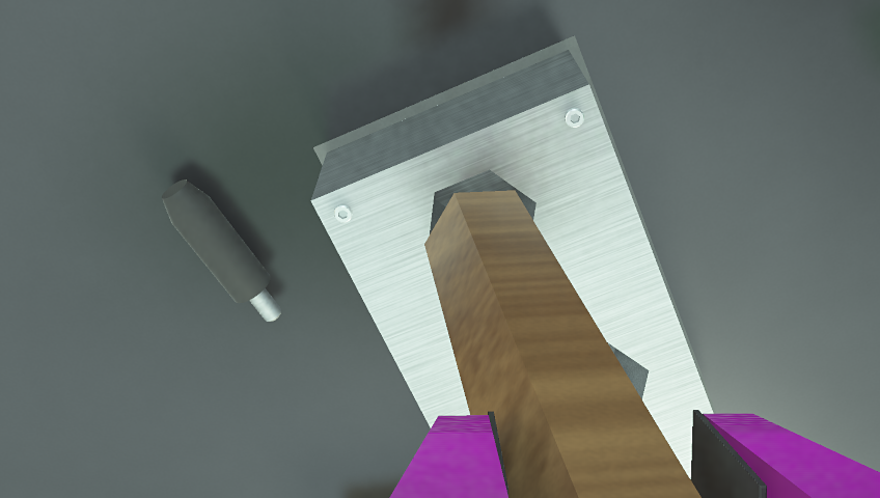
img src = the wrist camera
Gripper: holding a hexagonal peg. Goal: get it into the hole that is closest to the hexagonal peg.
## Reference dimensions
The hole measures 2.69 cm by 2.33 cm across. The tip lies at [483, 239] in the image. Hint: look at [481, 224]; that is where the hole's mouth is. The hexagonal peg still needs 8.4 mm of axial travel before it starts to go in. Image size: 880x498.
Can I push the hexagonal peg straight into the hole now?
No. Swing the hexagonal peg's back end 6° to the left, pivoting on its tip. Turn it 23° anticlockwise, as seen from its back end. Then slide it straight in.

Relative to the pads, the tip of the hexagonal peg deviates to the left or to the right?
left
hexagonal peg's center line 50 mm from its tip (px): [527, 341]
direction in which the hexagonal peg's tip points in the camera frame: [-0.11, -0.36, 0.93]
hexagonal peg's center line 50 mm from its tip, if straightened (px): [497, 354]
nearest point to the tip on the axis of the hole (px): [483, 239]
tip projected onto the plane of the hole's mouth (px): [481, 224]
